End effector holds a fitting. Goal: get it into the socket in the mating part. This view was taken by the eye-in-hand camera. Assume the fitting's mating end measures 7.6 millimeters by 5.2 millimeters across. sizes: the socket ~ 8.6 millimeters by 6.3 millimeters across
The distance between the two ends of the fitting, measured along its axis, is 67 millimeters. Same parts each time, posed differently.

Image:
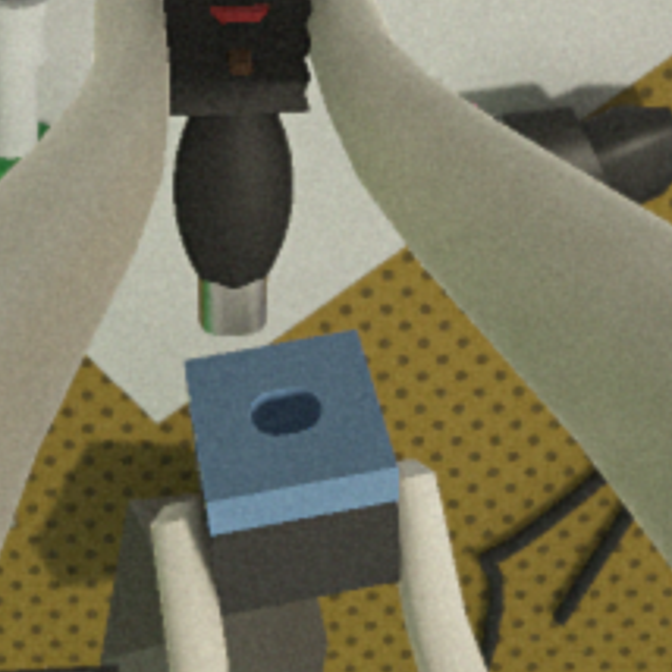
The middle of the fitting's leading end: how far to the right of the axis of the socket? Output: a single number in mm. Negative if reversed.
-5.2

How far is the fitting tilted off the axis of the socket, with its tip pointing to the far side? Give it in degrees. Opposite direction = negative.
-15

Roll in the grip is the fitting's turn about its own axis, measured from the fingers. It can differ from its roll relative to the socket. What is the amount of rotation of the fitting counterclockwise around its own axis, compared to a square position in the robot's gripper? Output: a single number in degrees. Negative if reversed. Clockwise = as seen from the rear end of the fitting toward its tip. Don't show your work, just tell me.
0

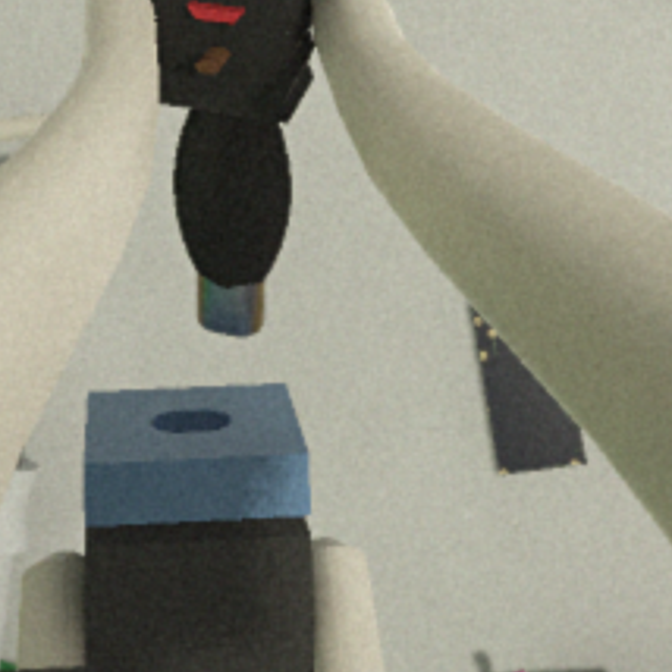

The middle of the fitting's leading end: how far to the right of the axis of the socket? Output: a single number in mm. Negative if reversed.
4.4

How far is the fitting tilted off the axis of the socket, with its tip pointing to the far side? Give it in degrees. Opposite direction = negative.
18

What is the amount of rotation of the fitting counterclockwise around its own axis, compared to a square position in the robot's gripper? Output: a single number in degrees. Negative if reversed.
-22

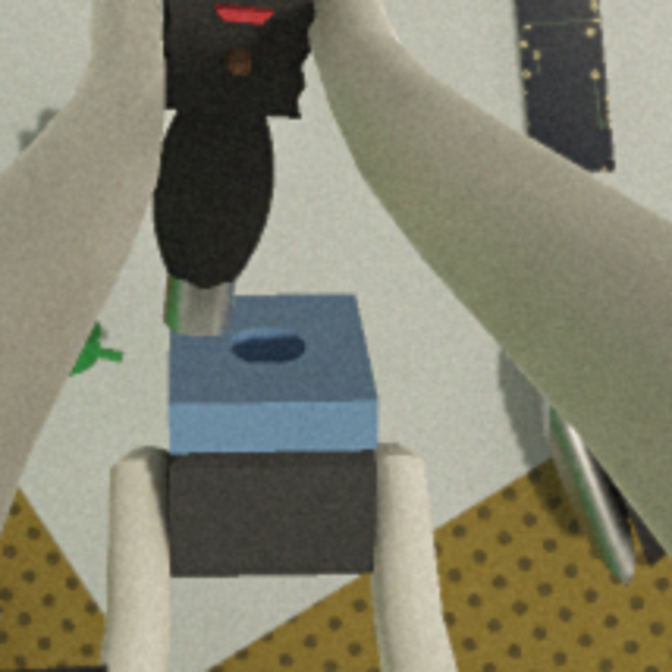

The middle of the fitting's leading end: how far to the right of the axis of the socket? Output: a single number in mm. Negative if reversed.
-8.0

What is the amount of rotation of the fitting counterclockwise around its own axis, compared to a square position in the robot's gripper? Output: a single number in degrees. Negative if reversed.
0

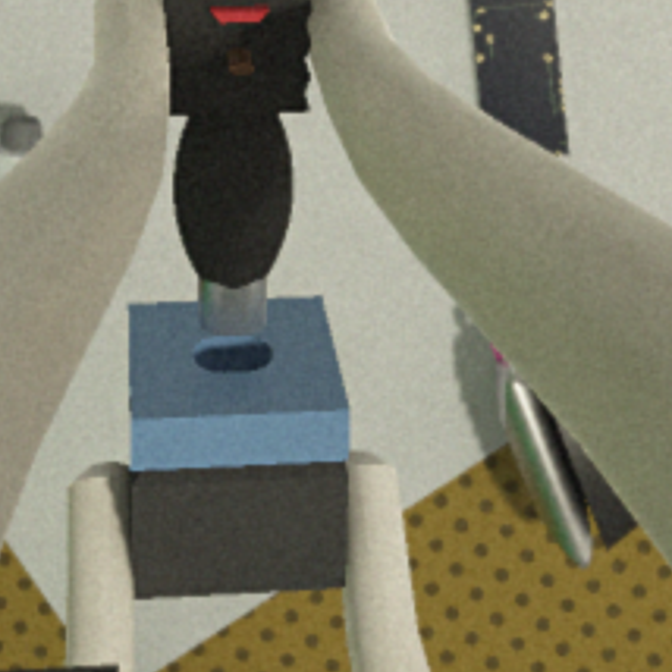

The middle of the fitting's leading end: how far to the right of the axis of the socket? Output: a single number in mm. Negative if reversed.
0.0

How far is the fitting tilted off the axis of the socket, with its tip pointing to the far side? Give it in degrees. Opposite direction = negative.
0

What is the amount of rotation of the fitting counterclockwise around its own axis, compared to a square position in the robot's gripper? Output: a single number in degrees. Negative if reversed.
0
